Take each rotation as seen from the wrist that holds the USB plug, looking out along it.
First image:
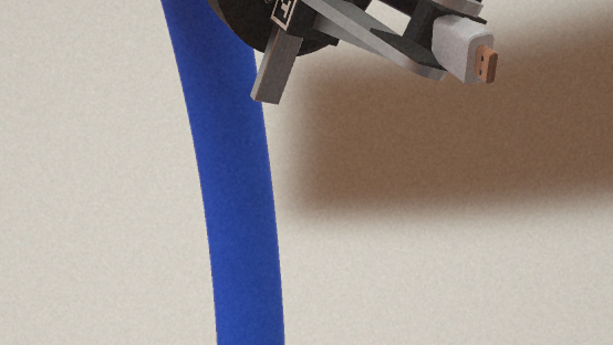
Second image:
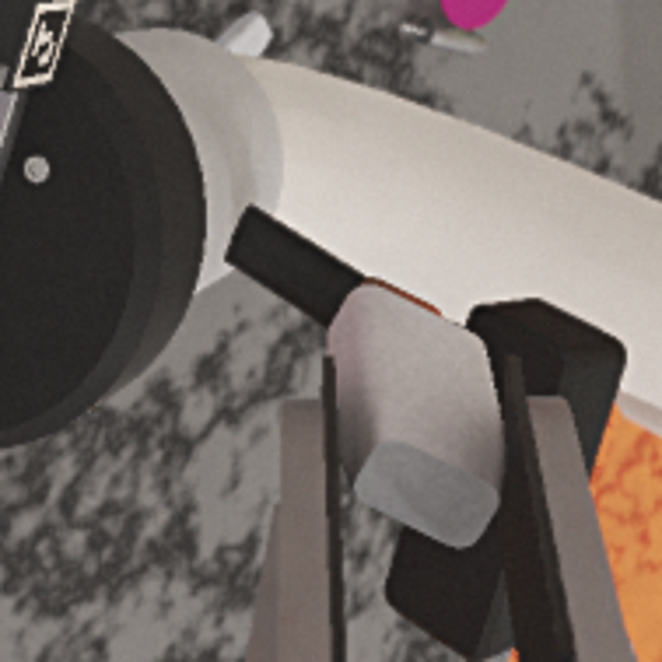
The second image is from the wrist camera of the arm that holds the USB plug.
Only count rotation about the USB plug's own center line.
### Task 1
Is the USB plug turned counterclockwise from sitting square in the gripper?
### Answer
No
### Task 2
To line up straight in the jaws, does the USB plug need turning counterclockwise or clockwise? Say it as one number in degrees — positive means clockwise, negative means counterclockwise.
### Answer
-28
